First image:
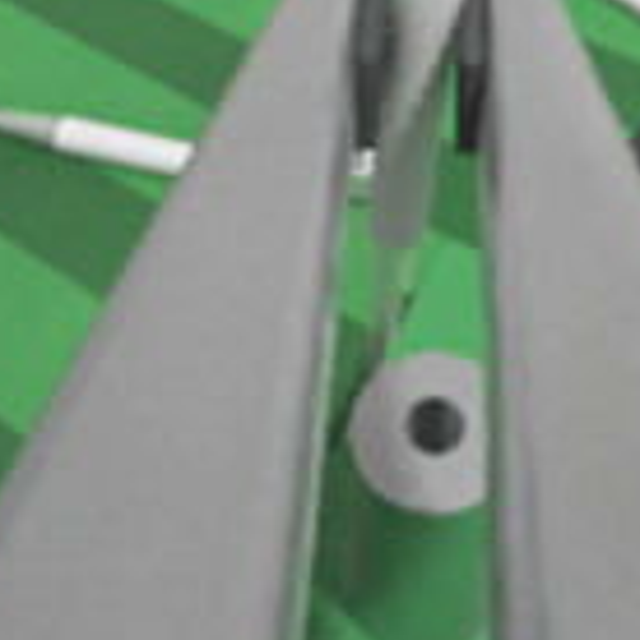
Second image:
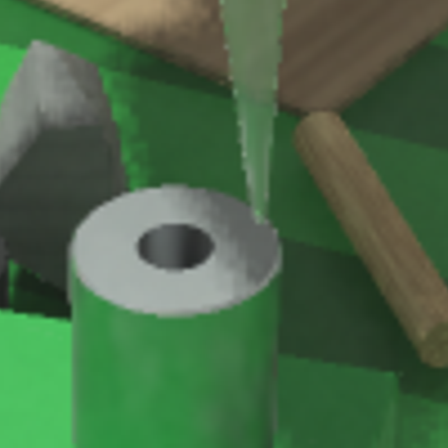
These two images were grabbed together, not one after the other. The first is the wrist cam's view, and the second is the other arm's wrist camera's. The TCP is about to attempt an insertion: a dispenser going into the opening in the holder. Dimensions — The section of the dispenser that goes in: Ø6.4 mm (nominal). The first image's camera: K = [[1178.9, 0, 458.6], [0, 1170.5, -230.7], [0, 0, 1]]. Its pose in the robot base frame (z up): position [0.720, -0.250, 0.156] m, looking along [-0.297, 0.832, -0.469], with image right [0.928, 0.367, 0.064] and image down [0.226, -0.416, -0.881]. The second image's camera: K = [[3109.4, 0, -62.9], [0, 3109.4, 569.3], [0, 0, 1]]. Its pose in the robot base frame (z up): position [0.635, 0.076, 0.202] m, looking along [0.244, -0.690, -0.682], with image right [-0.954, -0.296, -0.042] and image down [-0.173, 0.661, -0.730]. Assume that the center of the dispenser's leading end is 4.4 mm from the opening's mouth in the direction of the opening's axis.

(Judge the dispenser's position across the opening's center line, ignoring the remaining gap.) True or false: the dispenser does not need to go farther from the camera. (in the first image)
True

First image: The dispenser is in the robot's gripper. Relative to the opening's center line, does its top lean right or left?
Right

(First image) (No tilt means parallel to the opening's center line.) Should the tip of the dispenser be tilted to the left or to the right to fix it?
The tip should be tilted to the right.

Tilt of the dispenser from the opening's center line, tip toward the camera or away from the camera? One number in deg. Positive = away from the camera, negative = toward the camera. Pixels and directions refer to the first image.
+1

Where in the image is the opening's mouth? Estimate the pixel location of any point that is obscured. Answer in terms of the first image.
x=434, y=425

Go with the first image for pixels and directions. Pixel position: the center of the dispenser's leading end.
x=374, y=380

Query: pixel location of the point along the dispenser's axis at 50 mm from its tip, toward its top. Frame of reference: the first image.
x=414, y=85

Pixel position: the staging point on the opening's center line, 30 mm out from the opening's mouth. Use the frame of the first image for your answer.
x=449, y=261

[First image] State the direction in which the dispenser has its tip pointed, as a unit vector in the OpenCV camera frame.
[-0.12, 0.87, 0.48]

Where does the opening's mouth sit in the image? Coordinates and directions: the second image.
x=175, y=246

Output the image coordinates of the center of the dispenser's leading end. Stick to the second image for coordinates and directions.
x=259, y=220

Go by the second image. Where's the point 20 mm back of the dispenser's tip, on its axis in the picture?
x=253, y=44

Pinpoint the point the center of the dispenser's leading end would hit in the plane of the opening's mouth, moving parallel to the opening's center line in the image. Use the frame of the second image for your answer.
x=257, y=256

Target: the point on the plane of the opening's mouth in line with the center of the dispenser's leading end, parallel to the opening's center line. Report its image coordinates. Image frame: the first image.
x=373, y=402
